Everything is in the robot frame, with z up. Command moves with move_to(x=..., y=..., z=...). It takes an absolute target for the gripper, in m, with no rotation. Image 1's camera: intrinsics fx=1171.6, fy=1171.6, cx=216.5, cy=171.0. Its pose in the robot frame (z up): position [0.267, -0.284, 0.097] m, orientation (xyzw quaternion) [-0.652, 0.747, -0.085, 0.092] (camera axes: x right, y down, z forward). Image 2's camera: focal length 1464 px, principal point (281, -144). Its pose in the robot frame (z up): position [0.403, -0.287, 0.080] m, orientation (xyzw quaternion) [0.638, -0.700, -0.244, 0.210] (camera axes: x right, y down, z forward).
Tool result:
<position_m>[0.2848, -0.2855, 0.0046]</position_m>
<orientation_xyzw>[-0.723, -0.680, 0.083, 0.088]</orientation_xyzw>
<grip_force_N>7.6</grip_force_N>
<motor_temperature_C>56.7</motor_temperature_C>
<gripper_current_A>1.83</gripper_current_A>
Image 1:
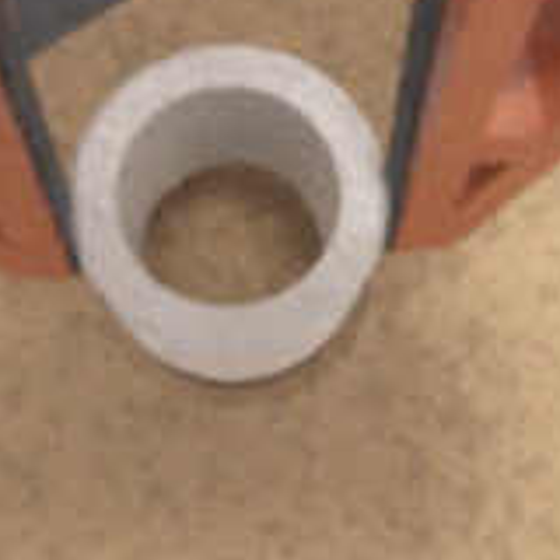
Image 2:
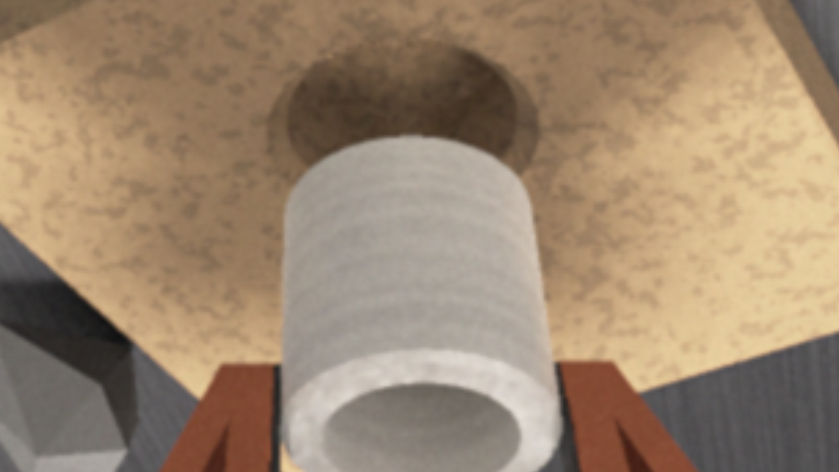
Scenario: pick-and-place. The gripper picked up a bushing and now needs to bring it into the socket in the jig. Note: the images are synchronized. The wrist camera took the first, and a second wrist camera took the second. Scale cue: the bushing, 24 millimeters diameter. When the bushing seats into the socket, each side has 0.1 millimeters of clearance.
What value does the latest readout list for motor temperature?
56.7 C
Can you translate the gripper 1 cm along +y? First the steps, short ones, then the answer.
Now at [0.2848, -0.2855, 0.0046]
Move by [0.0000, 0.0100, 0.0000]
x: 0.2848 + 0.0000 = 0.2848
y: -0.2855 + 0.0100 = -0.2755
z: 0.0046 + 0.0000 = 0.0046
Final answer: move_to(x=0.2848, y=-0.2755, z=0.0046)
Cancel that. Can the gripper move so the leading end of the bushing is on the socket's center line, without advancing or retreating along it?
move_to(x=0.2849, y=-0.2855, z=0.0046)
